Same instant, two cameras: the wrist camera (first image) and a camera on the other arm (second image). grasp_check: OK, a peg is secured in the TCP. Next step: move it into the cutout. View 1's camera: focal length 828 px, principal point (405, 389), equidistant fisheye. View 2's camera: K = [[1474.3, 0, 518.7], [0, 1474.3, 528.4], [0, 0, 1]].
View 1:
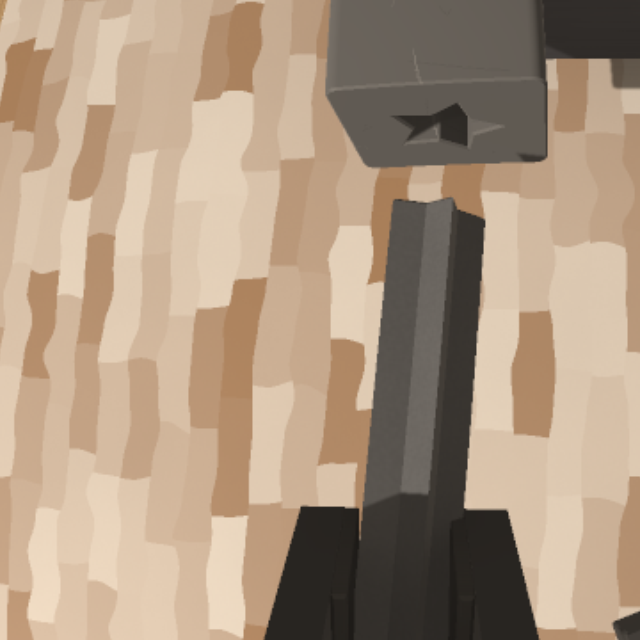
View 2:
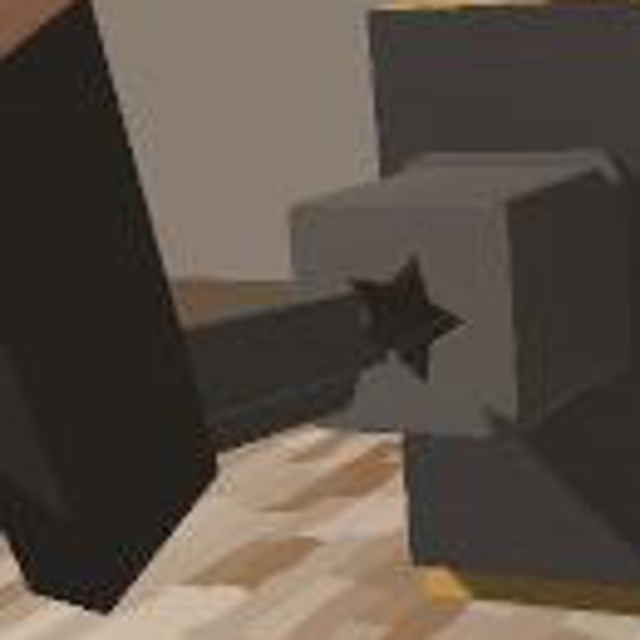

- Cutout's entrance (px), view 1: (445, 128)
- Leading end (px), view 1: (434, 212)
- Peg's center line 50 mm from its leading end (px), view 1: (407, 521)
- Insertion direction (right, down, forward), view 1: [0.01, -0.99, 0.12]
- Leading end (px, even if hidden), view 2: (340, 345)
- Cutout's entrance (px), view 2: (402, 321)
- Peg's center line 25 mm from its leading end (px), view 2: (226, 377)
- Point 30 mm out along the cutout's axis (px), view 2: (295, 371)
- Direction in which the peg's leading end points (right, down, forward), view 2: [0.43, -0.26, 0.86]
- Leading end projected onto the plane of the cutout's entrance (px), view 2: (391, 322)
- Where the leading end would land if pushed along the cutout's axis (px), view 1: (435, 129)

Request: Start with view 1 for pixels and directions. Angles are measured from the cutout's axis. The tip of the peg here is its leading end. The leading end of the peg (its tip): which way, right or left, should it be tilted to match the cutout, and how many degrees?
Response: Left, 4°

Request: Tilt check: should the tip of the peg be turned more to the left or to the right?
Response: left

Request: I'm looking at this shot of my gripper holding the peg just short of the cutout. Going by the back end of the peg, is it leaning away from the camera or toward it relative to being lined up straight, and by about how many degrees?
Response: Toward the camera, 3°

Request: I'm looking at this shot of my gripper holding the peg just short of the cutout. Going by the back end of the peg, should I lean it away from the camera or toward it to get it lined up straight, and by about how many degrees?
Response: Away from the camera, 3°

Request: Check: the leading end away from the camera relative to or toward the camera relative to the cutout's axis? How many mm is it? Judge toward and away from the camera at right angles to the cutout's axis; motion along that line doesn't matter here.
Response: Away, 0.3 mm

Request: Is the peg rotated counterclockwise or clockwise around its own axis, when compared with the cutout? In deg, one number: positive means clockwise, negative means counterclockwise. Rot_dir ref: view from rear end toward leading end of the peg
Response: 9

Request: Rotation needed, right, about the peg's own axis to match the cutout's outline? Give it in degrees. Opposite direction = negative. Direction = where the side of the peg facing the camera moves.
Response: -9

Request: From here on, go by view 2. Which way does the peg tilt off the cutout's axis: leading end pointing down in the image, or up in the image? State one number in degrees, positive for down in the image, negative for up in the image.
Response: 5
